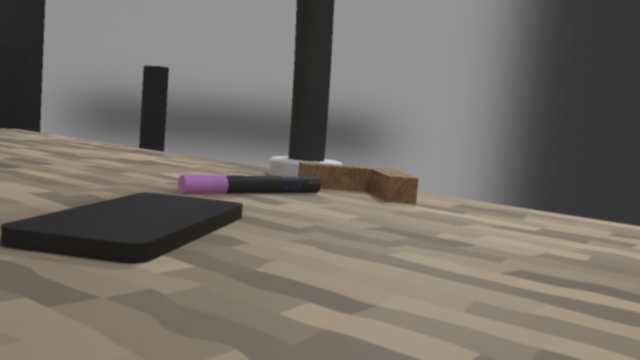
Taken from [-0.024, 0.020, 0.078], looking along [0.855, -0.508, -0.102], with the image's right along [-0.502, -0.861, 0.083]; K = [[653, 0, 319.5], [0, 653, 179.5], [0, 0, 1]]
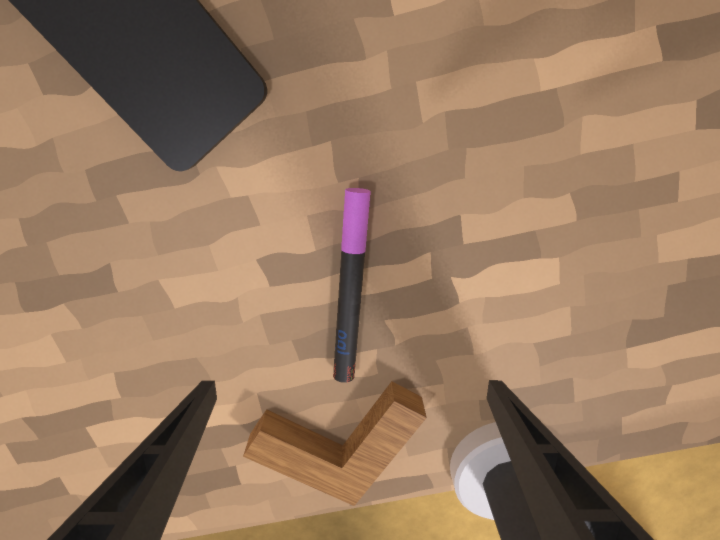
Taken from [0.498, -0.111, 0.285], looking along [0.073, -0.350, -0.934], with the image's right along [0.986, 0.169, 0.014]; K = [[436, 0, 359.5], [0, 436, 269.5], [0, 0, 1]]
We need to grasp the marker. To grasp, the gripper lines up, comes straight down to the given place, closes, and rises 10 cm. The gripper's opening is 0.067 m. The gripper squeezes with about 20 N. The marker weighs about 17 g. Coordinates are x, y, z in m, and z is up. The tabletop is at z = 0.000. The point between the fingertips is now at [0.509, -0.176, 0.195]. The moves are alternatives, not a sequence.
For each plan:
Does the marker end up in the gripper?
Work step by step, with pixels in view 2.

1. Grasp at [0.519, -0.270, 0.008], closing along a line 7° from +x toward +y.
Open fingertips: [299, 338] and [391, 341]
Their height above the table: 0.008 m
Way in: clear.
The fingers overlap it by 0.008 m from their tips.
Width at the pads: 0.015 m
Once gripped, the pads press on it head-on.
Weight: about 17 g
Center of mass: [350, 290], 0.039 m horizontally from the middle of where it's gripped
The pads can hold that.
Answer: Yes

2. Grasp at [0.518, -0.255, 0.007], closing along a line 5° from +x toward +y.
Open fingertips: [300, 318] and [393, 324]
Their height above the table: 0.007 m
Way in: clear.
The fingers overlap it by 0.009 m from their tips.
Width at the pads: 0.015 m
Once gripped, the pads press on it head-on.
Weight: about 17 g
Center of mass: [350, 290], 0.025 m horizontally from the middle of where it's gripped
The pads can hold that.
Answer: Yes

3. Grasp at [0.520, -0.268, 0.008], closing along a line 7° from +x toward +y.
Open fingertips: [300, 336] and [393, 339]
Their height above the table: 0.008 m
Way in: clear.
The fingers overlap it by 0.008 m from their tips.
Width at the pads: 0.015 m
Once gripped, the pads press on it about 5° from head-on.
Weight: about 17 g
Center of mass: [350, 290], 0.038 m horizontally from the middle of where it's gripped
The pads can hold that.
Answer: Yes
